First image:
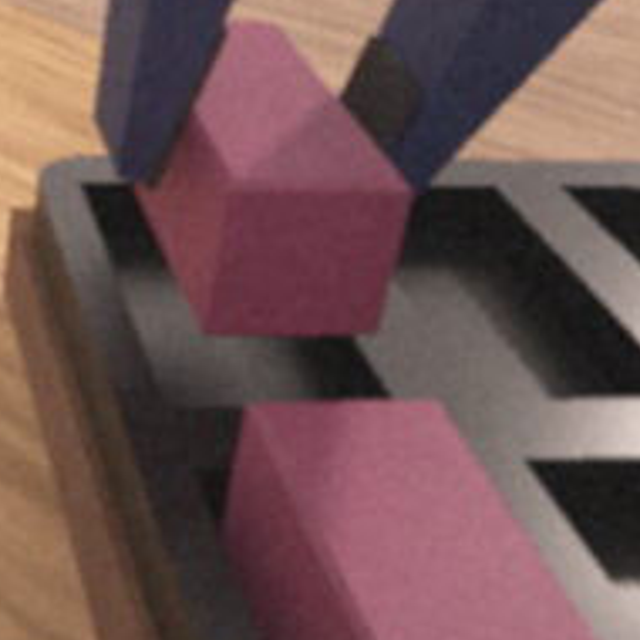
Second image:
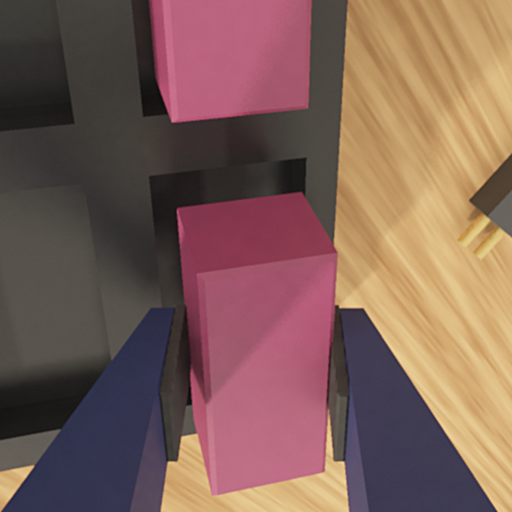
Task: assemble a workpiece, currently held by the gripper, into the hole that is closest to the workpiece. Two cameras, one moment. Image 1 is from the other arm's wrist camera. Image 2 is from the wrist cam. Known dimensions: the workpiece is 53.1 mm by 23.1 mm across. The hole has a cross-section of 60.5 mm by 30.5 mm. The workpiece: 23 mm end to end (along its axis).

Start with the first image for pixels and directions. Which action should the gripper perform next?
It's lined up and straight, so guide it straight in.

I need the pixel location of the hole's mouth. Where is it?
[219, 280]

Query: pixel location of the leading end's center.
[231, 235]

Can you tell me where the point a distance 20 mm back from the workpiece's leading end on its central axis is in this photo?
[254, 108]

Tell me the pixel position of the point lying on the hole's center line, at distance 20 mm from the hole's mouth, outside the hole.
[241, 158]

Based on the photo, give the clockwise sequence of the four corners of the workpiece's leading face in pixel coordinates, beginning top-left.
[121, 152], [250, 153], [366, 335], [207, 337]

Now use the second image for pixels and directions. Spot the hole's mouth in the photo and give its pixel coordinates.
[233, 293]

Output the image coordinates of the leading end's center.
[242, 311]

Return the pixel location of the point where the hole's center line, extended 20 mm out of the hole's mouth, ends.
[255, 355]

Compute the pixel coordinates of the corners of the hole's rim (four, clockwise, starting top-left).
[148, 175], [306, 157], [299, 385], [172, 408]

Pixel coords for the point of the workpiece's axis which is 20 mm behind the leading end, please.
[267, 378]

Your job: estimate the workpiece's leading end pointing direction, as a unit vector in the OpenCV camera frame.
[-0.26, -0.53, 0.81]

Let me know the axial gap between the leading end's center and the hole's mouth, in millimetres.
8.6 mm

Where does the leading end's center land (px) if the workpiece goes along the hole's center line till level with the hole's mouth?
[233, 287]

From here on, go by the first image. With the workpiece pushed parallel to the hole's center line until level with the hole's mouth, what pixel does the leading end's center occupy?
[222, 286]
